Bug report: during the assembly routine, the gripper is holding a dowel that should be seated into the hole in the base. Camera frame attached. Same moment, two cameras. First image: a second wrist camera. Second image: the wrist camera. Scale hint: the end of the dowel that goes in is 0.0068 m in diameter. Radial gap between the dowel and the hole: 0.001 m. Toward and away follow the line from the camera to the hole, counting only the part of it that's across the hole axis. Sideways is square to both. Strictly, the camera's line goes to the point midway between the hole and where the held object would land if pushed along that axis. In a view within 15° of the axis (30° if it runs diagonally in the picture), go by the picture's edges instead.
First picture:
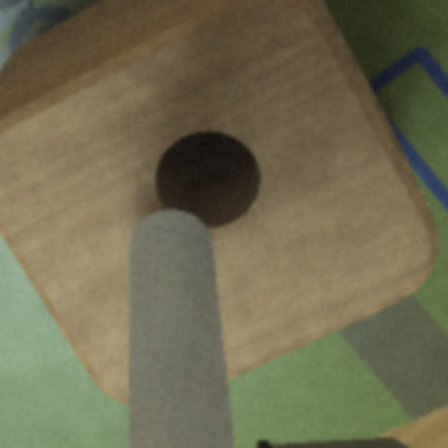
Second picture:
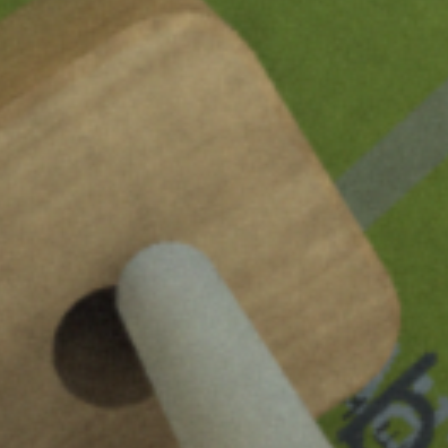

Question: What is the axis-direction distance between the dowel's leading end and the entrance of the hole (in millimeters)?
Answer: 3
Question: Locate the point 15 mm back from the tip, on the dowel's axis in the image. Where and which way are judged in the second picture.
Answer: (213, 374)
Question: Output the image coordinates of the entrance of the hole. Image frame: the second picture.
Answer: (117, 347)
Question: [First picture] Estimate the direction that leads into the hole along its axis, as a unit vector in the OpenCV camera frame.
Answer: [0.10, -0.33, 0.94]
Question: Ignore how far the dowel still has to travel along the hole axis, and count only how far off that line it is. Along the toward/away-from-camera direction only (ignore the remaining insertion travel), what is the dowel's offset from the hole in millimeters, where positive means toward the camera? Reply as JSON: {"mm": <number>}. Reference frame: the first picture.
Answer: {"mm": -4}
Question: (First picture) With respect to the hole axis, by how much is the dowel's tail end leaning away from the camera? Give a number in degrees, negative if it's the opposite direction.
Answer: 1
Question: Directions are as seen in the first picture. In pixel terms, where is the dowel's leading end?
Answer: (171, 247)
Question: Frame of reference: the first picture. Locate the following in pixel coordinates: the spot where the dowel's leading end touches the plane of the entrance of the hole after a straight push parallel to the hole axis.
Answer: (170, 231)
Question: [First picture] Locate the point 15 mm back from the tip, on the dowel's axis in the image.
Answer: (175, 335)
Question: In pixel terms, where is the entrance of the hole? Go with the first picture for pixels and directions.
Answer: (207, 180)
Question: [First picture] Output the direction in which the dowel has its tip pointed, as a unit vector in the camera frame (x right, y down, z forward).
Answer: [0.09, -0.36, 0.93]
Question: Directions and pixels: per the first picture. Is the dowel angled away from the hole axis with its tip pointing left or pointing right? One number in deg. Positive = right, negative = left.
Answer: 0
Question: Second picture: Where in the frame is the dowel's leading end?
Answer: (168, 292)
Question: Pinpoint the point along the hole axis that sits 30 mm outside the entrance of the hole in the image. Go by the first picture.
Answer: (225, 350)
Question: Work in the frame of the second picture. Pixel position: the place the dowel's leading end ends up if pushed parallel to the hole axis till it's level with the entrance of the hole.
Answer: (159, 276)
